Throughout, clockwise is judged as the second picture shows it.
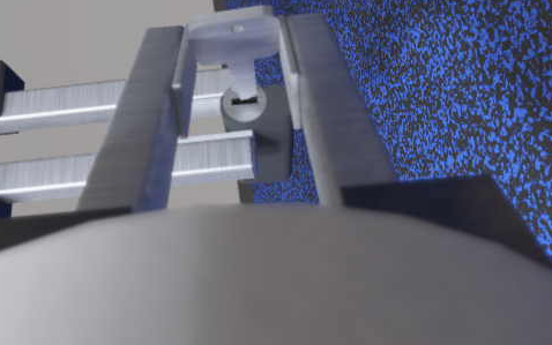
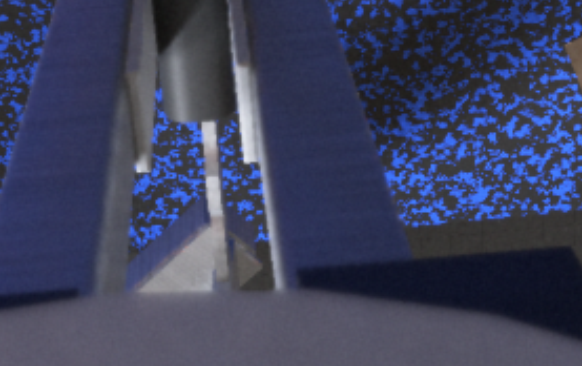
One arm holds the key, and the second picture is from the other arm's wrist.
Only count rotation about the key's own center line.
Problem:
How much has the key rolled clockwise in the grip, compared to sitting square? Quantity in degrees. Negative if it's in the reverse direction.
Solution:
4

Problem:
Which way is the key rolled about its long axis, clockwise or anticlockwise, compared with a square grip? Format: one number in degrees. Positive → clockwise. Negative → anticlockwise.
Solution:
4
